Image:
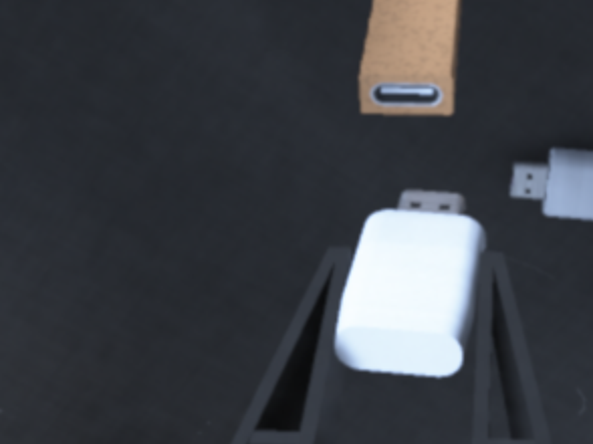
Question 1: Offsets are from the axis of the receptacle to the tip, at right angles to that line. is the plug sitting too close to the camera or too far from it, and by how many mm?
too far from the camera, 10.0 mm
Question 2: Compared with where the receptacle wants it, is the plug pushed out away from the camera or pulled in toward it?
Pushed out
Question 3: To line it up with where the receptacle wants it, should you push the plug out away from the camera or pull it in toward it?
Pull in
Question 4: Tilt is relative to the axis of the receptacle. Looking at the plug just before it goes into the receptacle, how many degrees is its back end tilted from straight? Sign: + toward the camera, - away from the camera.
+6.0°
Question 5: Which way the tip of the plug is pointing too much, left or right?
It points too much to the right.
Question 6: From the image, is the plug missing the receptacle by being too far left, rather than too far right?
No
